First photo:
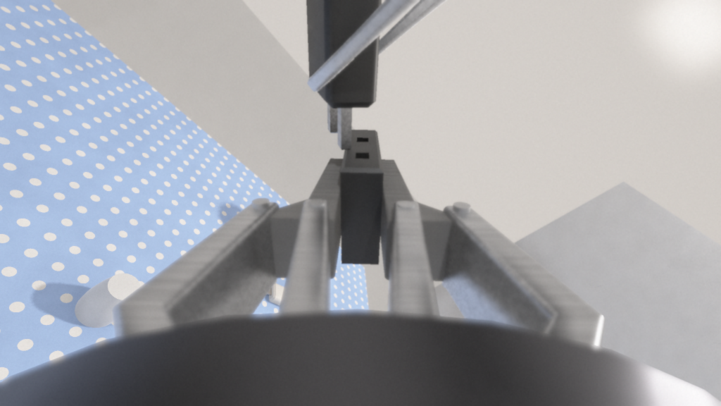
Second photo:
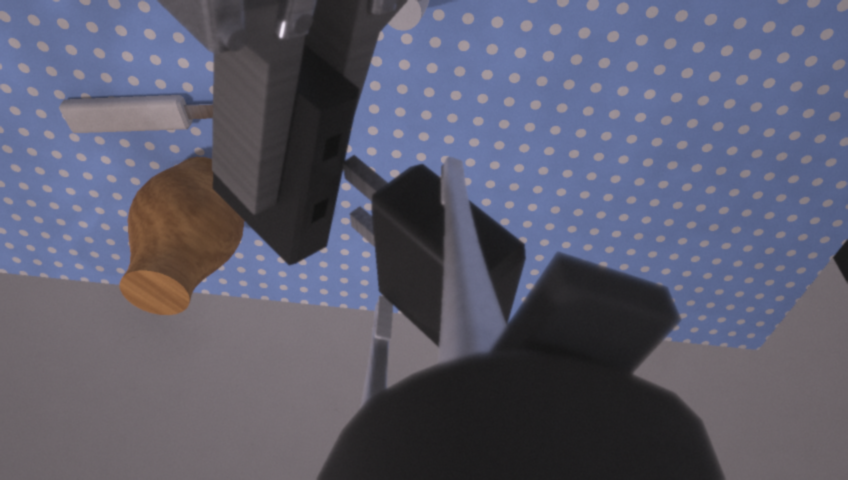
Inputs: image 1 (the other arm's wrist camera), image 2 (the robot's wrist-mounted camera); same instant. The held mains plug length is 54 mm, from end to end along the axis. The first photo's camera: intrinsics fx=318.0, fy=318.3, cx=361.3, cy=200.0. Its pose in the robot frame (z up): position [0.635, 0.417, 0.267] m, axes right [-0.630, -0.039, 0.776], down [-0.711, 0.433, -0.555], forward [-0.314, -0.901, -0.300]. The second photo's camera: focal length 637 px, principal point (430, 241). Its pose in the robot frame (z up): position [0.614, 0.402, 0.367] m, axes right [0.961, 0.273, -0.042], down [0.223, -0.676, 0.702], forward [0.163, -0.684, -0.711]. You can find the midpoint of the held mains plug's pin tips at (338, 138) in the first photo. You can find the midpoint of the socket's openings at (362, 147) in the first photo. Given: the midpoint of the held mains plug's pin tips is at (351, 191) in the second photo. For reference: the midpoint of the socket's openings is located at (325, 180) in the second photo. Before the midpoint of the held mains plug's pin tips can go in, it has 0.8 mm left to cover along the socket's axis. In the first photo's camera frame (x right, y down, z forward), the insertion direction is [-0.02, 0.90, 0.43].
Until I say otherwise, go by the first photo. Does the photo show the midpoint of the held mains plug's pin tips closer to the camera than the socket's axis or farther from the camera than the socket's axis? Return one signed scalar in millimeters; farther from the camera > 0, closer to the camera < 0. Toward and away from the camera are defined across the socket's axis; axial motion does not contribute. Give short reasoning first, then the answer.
The first photo: leading end at (338, 138), socket at (362, 147)
The second photo: leading end at (351, 191), socket at (325, 180)
Let g be the gap along the axis, d the offset away from the first photo's camera, and s the offset to the right in the first photo
s ≈ -9.8 mm
In the first photo it looks 3.1 mm out along the axis: 0.96 g + 0.28 d + 0.01 s = 3.1
In the second photo it looks -2.5 mm across the axis (down is positive): 0.6 d + 0.8 s = -2.5
Solving: g = 0.7 mm, d = 8.9 mm
=> +8.9
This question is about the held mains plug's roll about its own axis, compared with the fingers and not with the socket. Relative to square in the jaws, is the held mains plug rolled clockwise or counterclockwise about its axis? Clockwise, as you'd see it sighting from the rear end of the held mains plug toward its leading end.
counterclockwise
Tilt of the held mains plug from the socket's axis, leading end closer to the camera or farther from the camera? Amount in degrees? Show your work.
If it were straight, the held mains plug would be seen about 75° from end-on
It's seen about 72° from end-on
Its rear end leans 75 - 72 = 3° closer to the camera, so its leading end points farther from the camera
=> farther, 3 degrees
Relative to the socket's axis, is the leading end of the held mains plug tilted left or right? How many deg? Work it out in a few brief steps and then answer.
Leading end at (338, 138)
30 mm back along its center line: (338, 60)
If it were straight, that would be at (337, 60)
The difference has a component of 1.4 px right
At about 2.67 px/mm, that's 1.4 / 2.67 = 0.5 mm
Its rear end leans asin(0.5 / 30) = 1° that way, so its leading end points left
=> left, 1 degree
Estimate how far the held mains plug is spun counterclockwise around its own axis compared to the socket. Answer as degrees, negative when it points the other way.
+16
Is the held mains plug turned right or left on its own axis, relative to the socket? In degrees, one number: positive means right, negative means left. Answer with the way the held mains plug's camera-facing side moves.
+16
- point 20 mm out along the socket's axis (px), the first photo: (363, 94)
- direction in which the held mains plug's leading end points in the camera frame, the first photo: [-0.04, 0.88, 0.47]
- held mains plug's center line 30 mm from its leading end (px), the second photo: (428, 258)
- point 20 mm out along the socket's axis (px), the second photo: (378, 228)
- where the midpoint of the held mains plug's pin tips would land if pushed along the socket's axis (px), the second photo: (349, 189)
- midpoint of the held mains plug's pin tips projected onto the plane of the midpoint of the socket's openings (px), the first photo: (338, 140)
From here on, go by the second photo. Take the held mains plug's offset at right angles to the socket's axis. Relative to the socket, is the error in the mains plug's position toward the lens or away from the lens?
Away from the lens
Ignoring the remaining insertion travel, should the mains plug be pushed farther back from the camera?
No.
